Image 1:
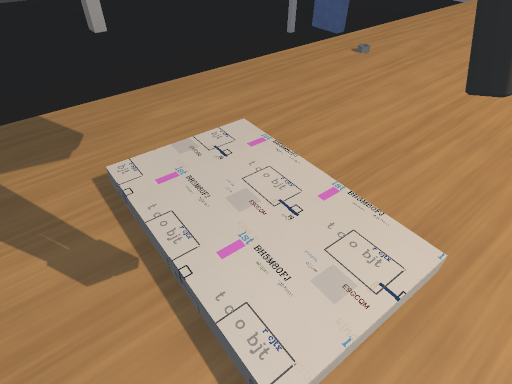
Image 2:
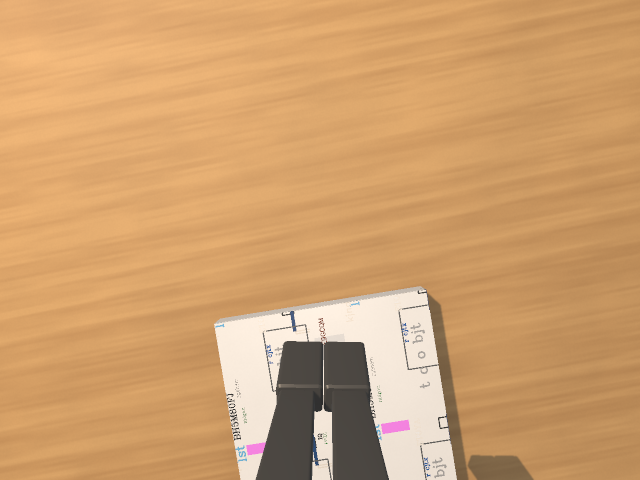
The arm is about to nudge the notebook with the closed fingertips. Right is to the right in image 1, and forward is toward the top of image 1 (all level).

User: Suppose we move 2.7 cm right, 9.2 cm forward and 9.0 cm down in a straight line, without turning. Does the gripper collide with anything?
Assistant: No
